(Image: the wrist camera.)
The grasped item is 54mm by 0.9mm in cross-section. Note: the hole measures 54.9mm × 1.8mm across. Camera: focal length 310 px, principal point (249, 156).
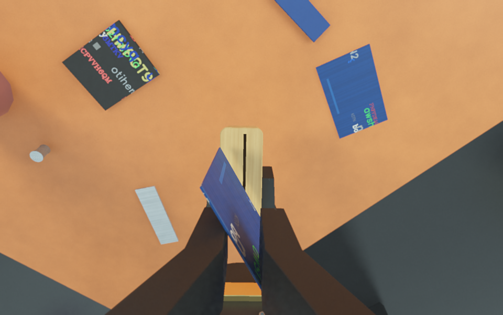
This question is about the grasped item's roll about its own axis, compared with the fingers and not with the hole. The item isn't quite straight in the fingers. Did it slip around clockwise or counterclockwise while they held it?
It slipped around counterclockwise, 30 degrees.

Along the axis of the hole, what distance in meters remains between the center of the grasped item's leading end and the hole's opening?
Can't tell exactly when looking along the axis: probably 0.0000 to 0.0160 m. A look from the side would help.
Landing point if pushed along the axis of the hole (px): (242, 184)
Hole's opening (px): (244, 179)

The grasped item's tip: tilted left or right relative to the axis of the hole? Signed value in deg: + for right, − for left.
-1

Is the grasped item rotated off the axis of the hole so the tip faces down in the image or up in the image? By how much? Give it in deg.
2 deg up
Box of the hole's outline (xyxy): [242, 134, 246, 221]

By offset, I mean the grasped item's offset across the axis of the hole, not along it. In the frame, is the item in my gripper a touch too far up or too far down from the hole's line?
down

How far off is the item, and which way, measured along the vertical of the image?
3.3 mm toward the bottom
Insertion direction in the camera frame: [-0.01, -0.13, 0.99]

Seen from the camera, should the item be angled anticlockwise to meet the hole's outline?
No

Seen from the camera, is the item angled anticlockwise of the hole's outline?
Yes
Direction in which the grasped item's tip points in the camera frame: [-0.03, -0.17, 0.99]
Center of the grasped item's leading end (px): (242, 187)
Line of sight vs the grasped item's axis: 15 deg
